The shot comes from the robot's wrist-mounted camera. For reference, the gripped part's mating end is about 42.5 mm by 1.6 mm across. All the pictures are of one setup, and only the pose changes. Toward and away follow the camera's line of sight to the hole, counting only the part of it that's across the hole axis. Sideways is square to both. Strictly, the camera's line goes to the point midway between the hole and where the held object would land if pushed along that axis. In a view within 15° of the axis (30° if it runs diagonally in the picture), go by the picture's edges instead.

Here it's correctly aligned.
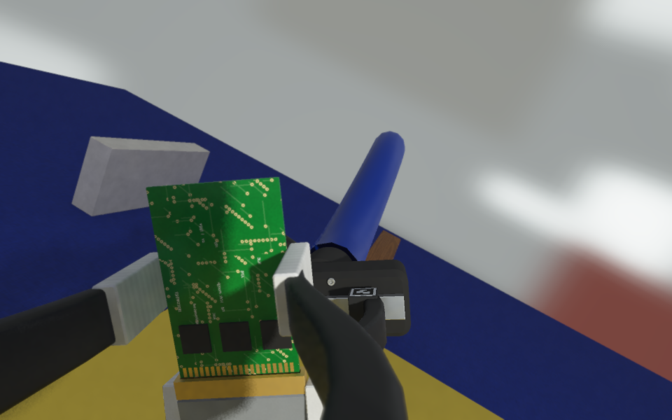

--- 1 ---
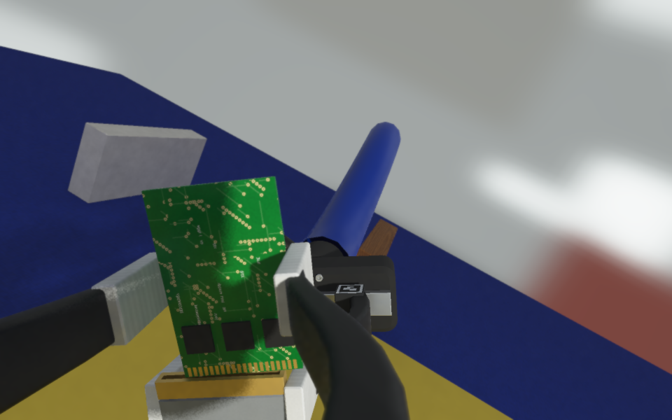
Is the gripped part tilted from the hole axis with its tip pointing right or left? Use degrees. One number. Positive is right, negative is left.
2
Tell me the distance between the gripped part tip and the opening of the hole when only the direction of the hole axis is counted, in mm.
1 mm

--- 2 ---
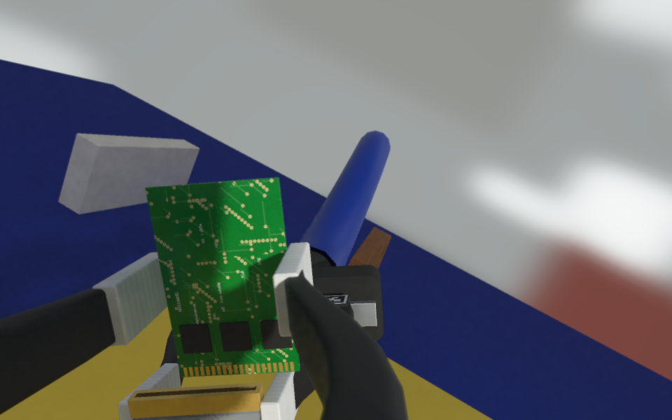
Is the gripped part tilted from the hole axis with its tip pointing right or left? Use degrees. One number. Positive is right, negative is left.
0
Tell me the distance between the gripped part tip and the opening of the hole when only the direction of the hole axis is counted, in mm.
4 mm
